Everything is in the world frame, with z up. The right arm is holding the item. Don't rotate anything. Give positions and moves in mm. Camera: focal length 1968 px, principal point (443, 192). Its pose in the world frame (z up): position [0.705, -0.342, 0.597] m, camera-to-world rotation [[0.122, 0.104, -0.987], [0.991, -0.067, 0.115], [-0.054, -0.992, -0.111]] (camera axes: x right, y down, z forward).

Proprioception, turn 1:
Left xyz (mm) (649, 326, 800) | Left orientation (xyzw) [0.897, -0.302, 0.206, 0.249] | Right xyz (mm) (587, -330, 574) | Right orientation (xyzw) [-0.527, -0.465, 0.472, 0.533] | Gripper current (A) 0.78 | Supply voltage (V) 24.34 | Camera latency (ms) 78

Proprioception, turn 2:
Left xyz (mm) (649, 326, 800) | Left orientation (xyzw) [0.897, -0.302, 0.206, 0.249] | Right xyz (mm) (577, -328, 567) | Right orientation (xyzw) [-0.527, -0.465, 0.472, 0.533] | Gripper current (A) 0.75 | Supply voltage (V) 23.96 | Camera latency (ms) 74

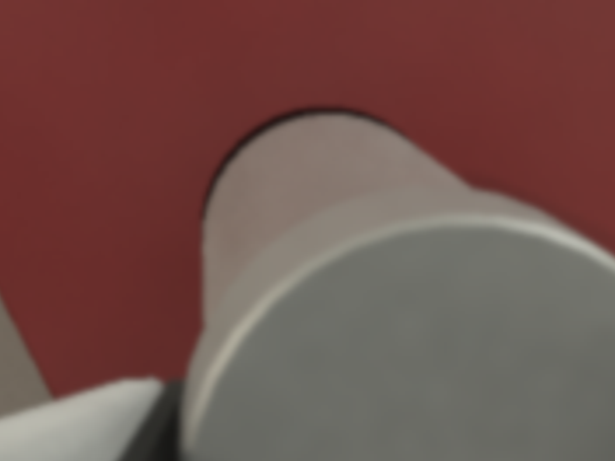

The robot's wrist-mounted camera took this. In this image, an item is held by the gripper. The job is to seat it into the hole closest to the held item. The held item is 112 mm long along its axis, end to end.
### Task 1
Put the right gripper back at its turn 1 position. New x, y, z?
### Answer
(587, -330, 574)
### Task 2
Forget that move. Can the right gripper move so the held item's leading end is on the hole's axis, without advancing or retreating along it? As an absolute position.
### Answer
(577, -328, 567)
